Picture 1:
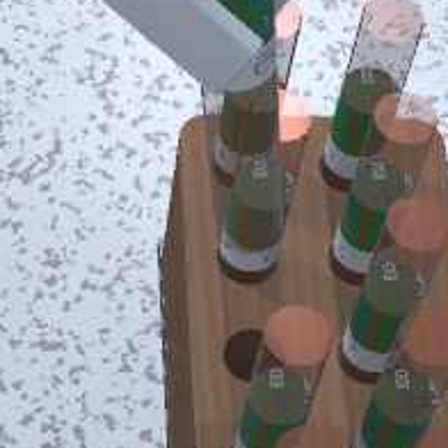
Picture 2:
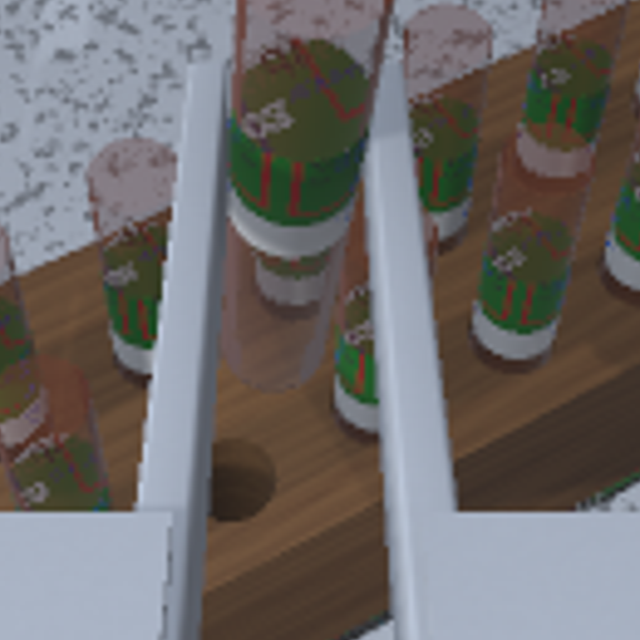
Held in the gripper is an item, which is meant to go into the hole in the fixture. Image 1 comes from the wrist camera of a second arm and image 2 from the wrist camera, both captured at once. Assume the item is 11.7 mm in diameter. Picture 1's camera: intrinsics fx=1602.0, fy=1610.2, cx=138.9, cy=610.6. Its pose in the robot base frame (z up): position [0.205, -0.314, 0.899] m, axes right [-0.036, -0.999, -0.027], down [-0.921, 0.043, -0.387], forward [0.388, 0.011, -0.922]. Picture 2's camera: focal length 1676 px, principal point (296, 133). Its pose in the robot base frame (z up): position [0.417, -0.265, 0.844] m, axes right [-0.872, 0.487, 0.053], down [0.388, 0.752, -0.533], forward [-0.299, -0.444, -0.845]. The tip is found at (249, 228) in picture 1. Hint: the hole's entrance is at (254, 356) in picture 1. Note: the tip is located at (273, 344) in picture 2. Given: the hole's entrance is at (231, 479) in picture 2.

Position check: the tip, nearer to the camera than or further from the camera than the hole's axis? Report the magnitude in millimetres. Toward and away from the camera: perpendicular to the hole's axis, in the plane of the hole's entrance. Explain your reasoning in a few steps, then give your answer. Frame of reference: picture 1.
Picture 1: tip at (249, 228), hole at (254, 356)
Picture 2: tip at (273, 344), hole at (231, 479)
Let g be the gap along the axis, d the offset away from picture 1's camera, and s the offset to the right in picture 1
s ≈ -6.4 mm
In picture 1 it looks 20.6 mm out along the axis: 0.54 g + 0.84 d + 0.02 s = 20.6
In picture 2 it looks 5.7 mm across the axis (right is positive): -0.99 d - 0.17 s = 5.7
Solving: g = 45.6 mm, d = -4.7 mm
So: Nearer, 4.7 mm
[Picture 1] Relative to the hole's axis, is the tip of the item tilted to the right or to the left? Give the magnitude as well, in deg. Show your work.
Tip at (249, 228)
30 mm back along its center line: (240, 105)
If it were straight, that would be at (275, 110)
The difference has a component of 35.5 px to the left
At about 6.46 px/mm, that's 35.5 / 6.46 = 5.5 mm
Its tail end leans asin(5.5 / 30) = 11° that way, so its tip points to the right
So: Right, 11°
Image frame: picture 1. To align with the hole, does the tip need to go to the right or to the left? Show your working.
Tip at (249, 228), hole at (254, 356)
Gap along the axis ≈ 45.2 mm
Pushed straight in, it lands at (218, 368)
Its miss has a component of 32.1 px to the left
Scale that way ≈ 5.04 px/mm
Offset = 32.1 / 5.04 = 6.4 mm
So: Right
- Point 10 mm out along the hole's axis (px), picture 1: (261, 328)
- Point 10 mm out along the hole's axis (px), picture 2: (229, 446)
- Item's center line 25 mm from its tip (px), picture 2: (283, 259)
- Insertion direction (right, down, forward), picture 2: [0.00, 0.61, 0.80]
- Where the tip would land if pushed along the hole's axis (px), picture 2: (275, 513)
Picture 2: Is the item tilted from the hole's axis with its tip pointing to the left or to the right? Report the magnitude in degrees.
Left, 2°
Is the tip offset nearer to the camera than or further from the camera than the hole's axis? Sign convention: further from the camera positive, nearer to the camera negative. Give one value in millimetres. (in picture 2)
-5.3
